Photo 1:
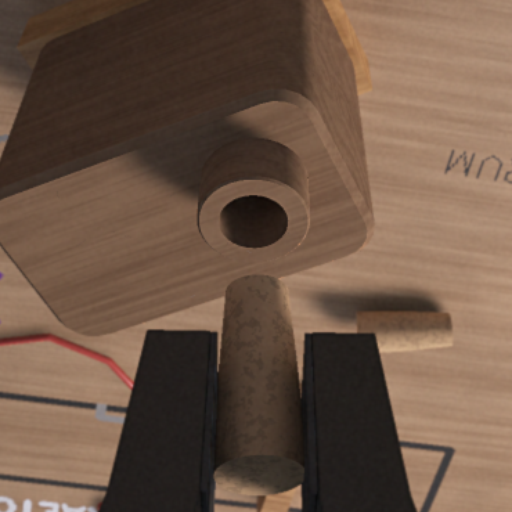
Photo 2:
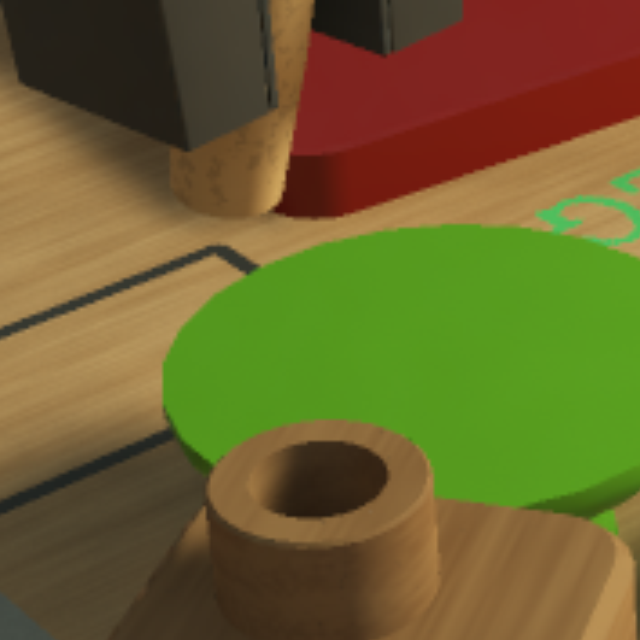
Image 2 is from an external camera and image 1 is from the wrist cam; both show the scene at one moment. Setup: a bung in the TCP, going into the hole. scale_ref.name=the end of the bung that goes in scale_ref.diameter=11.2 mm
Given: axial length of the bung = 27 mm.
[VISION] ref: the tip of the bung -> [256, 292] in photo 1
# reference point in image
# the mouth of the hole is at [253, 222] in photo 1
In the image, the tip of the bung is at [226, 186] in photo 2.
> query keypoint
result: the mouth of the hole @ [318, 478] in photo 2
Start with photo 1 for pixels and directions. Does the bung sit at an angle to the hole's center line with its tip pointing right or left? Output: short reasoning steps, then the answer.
Tip at [256, 292]
20 mm back along its center line: [259, 422]
If it were straight, that would be at [254, 405]
The difference has a component of 4.7 px right
At about 7.58 px/mm, that's 4.7 / 7.58 = 0.6 mm
Its rear end leans asin(0.6 / 20) = 2° that way, so its tip points left
Answer: left
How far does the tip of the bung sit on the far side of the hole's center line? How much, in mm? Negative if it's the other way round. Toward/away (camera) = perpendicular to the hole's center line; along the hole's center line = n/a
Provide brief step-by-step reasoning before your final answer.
Photo 1: tip at [256, 292], hole at [253, 222]
Photo 2: tip at [226, 186], hole at [318, 478]
Let g be the gap along the axis, d the offset away from photo 1's camera, and s the offset to the right in photo 1
s ≈ 0.8 mm
In photo 1 it looks 10.2 mm out along the axis: 0.66 g + 0.75 d = 10.2
In photo 2 it looks 25.1 mm out along the axis: 0.83 g - 0.41 d + 0.37 s = 25.1
Solving: g = 25.5 mm, d = -8.9 mm
Answer: -8.9
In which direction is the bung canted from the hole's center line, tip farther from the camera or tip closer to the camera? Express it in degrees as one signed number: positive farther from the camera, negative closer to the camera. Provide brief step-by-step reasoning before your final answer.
If it were straight, the bung would be seen about 46° from end-on
It's seen about 57° from end-on
Its rear end leans 57 - 46 = 11° farther from the camera, so its tip points closer to the camera
Answer: -11
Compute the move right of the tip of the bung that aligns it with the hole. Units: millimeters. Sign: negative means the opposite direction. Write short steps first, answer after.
Tip at [256, 292], hole at [253, 222]
Gap along the axis ≈ 25.4 mm
Pushed straight in, it lands at [258, 182]
Its miss has a component of 4.6 px right
Scale that way ≈ 5.82 px/mm
Offset = 4.6 / 5.82 = 0.8 mm
Answer: -0.8
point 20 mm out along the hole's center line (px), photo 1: [251, 308]
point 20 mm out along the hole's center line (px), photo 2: [299, 278]
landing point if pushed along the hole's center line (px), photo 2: [254, 440]
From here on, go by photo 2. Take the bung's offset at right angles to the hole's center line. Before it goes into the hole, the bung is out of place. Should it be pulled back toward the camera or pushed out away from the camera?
Pulled back
